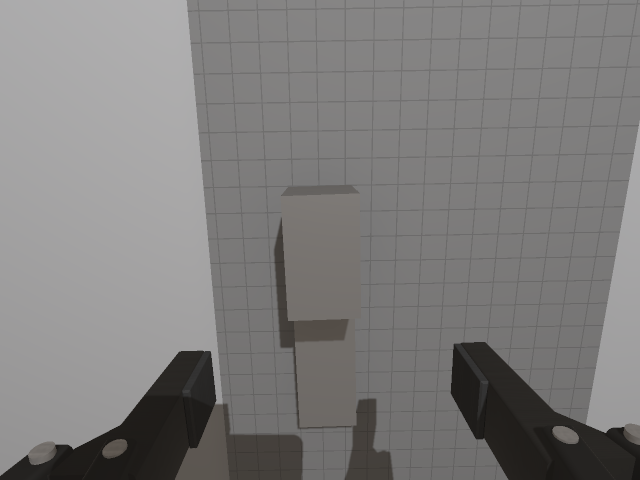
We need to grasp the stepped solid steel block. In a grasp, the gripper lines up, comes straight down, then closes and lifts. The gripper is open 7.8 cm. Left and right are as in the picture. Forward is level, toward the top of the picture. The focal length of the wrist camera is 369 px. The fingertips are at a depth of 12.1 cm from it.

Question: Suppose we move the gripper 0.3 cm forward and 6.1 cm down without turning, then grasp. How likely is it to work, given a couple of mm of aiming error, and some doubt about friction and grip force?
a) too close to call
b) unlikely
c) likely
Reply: a

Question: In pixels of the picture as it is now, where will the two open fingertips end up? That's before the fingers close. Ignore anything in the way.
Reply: (247, 296) and (407, 291)
